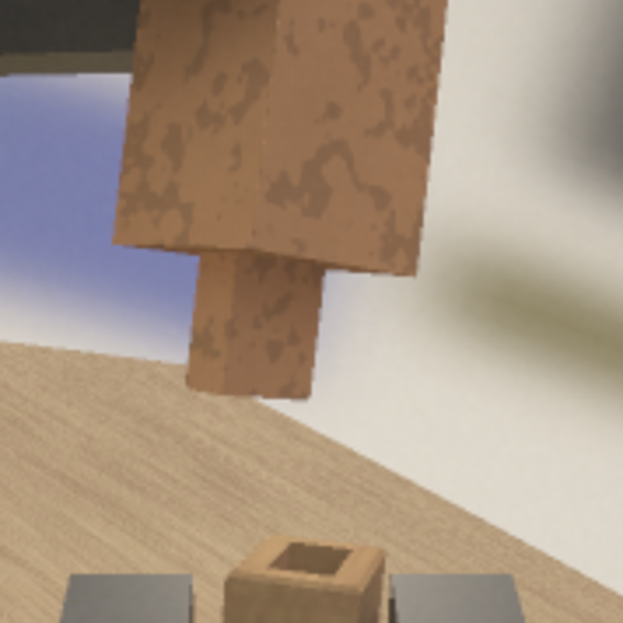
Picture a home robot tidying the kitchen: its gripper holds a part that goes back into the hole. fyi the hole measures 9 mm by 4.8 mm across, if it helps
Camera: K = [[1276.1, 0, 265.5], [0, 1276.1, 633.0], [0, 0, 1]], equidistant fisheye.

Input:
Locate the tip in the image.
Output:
(248, 395)

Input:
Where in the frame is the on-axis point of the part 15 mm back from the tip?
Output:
(272, 184)

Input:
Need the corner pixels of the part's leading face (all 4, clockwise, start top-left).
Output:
(188, 389), (271, 394), (307, 400), (223, 395)

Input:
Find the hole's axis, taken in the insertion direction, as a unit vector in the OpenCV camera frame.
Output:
[-0.08, 0.95, 0.29]

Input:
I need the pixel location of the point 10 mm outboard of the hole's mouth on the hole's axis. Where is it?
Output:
(323, 421)

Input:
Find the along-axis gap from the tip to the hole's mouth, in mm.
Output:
11.5 mm

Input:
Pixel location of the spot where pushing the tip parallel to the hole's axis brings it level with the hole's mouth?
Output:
(236, 553)

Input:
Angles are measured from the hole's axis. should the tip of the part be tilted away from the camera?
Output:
yes

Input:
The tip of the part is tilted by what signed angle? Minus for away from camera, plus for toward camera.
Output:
+3.2°

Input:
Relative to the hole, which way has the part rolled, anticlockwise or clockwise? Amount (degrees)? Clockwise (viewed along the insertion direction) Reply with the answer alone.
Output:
Clockwise, 36.0°

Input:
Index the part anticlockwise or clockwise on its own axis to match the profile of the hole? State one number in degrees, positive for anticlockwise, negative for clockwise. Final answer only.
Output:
36.0

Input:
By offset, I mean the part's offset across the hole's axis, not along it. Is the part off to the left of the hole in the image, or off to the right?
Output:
It's off to the left.

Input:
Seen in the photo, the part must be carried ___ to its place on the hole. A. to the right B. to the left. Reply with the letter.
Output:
A

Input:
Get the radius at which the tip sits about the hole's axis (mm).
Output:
5.4 mm
